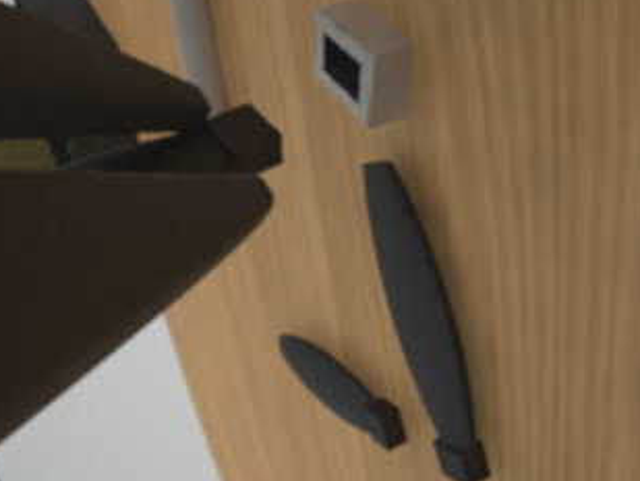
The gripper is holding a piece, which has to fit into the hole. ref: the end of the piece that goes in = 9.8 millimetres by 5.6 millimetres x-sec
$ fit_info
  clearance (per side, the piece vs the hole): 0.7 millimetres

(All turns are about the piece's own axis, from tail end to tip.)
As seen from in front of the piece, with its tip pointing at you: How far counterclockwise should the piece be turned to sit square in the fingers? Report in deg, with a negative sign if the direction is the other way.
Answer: 14
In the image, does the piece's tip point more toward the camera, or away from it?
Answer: away
